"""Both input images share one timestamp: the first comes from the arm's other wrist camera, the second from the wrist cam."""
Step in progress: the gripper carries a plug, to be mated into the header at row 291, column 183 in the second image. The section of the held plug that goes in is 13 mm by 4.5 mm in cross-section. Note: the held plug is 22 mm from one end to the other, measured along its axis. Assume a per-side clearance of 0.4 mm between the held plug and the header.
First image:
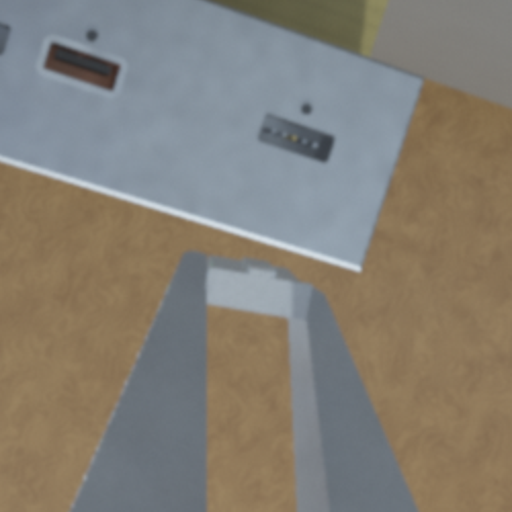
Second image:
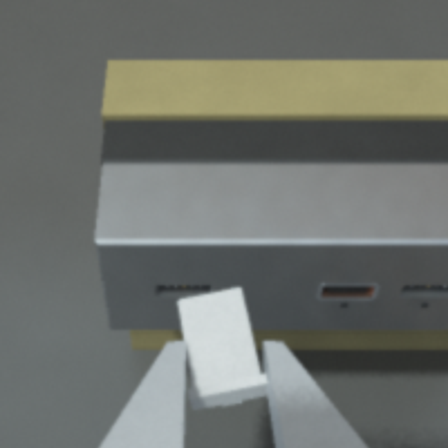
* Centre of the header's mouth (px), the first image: [296, 138]
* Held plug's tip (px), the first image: [246, 275]
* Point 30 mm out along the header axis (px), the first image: [349, 145]
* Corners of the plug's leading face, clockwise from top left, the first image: [208, 254], [288, 268], [283, 295], [203, 282]
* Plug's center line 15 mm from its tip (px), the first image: [253, 287]
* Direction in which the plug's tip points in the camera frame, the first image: [-0.05, -0.08, 1.00]
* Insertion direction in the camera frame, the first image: [-0.19, -0.13, 0.97]
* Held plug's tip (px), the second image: [210, 298]
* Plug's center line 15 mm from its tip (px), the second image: [223, 363]
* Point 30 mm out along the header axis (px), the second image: [182, 404]
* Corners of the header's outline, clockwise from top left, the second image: [154, 285], [212, 285], [212, 298], [155, 298]
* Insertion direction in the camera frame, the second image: [0.00, -0.78, 0.62]
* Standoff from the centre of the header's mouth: 18.6 mm
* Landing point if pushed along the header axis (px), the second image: [209, 228]
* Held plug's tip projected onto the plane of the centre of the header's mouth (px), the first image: [224, 257]
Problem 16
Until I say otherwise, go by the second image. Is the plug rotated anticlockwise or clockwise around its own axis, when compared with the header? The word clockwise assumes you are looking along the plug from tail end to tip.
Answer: Anticlockwise
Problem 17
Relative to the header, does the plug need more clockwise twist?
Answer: Yes.
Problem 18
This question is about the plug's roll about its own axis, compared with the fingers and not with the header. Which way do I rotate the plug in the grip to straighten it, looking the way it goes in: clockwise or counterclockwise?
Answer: clockwise
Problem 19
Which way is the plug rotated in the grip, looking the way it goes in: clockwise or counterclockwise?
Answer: counterclockwise
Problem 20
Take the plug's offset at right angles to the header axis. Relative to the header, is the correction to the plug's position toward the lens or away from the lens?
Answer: Away from the lens
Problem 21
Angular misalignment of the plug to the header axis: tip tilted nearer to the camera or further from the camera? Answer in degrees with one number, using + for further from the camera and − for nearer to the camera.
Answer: 0
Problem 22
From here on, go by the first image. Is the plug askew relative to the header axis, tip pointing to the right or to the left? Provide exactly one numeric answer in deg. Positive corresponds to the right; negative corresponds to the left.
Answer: 8
